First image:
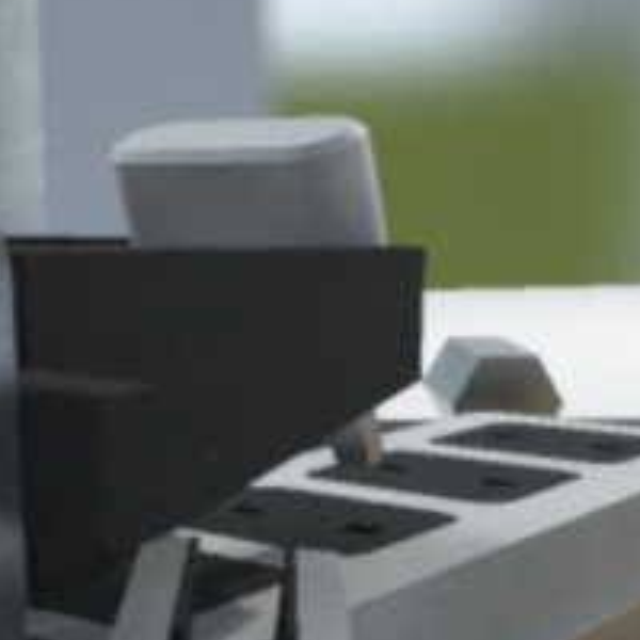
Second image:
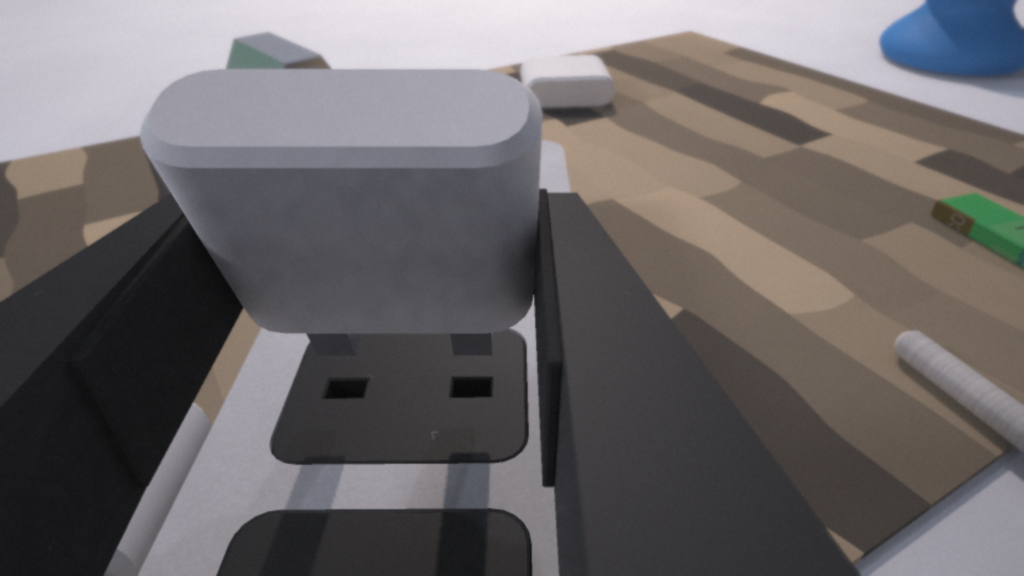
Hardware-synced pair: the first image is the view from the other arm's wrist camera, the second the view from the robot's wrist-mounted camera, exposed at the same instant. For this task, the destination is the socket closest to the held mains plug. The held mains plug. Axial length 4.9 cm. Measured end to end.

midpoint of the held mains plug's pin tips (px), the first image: (300,452)
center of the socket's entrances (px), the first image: (300,517)
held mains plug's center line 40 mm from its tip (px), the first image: (244,200)
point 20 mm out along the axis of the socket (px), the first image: (300,389)
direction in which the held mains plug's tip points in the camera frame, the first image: [0.23, 0.85, 0.47]
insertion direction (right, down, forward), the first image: [0.01, 0.97, 0.23]
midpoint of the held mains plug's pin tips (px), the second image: (406,346)
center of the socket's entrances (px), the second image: (408,387)
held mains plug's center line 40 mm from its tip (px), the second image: (358,172)
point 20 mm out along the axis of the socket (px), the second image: (395,295)
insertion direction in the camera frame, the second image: [0.01, 0.81, 0.58]
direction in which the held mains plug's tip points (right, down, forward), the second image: [0.00, 0.56, 0.83]
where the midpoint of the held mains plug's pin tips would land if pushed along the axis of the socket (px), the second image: (412,392)
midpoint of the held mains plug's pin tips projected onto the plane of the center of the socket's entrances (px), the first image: (300,519)
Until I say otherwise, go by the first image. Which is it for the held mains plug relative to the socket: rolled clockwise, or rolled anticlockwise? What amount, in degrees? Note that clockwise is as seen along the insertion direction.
0.0 degrees
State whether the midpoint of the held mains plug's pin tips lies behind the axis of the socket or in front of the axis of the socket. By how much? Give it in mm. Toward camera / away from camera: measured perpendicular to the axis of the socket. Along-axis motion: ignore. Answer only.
in front, 1.5 mm
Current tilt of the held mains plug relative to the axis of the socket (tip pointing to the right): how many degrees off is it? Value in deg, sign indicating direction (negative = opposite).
11.2
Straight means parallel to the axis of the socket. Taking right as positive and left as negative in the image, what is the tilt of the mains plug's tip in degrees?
11.2°
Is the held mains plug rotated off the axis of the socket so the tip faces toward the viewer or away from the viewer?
away
